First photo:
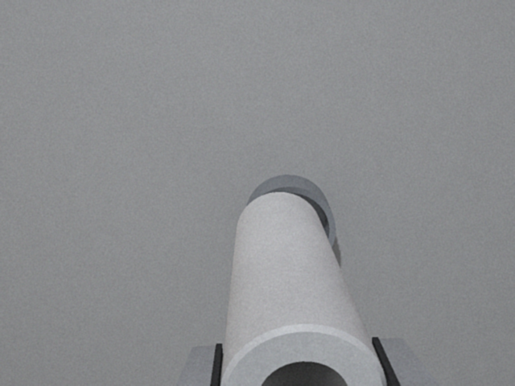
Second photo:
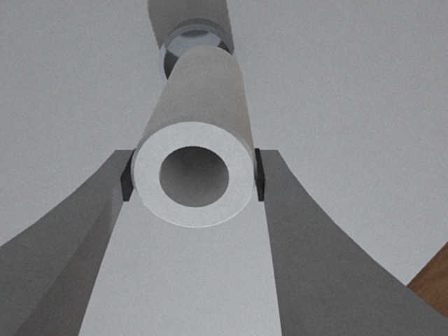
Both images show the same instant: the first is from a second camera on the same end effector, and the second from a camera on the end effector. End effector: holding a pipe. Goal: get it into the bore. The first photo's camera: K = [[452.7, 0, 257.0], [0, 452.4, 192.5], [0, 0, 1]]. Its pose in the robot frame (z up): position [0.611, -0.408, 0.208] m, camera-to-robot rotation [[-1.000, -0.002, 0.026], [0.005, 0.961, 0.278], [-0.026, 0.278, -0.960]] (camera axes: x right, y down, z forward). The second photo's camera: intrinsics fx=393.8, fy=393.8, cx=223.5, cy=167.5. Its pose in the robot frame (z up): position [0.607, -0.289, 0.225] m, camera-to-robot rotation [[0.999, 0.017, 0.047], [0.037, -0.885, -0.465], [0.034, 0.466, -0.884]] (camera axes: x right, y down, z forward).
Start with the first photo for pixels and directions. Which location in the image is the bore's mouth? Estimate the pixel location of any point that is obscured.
(289, 231)
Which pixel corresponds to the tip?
(278, 233)
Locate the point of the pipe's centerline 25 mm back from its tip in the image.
(282, 258)
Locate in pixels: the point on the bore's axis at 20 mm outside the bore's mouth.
(291, 249)
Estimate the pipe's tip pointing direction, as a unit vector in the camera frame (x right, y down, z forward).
[-0.01, -0.28, 0.96]
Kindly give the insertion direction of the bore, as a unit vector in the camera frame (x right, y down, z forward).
[0.03, -0.28, 0.96]
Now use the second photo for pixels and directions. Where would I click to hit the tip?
(207, 82)
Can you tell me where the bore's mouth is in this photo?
(198, 65)
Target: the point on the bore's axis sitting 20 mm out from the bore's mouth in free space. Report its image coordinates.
(197, 76)
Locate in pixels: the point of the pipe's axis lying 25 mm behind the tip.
(205, 97)
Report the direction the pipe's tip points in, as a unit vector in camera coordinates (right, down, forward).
[0.00, -0.47, 0.88]
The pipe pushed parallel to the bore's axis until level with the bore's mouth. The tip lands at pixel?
(207, 74)
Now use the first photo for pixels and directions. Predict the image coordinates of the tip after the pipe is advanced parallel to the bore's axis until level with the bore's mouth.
(278, 221)
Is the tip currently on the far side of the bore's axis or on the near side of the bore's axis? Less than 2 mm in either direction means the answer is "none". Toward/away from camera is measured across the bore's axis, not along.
Near side
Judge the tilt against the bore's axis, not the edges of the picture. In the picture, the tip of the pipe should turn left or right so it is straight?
right
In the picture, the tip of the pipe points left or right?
left
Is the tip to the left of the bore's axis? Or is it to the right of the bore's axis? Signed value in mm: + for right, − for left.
-4.4
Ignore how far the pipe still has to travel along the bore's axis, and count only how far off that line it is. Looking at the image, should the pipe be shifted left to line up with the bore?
No
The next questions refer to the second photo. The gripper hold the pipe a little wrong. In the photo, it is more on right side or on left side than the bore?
Right side
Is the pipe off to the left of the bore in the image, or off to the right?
It's off to the right.
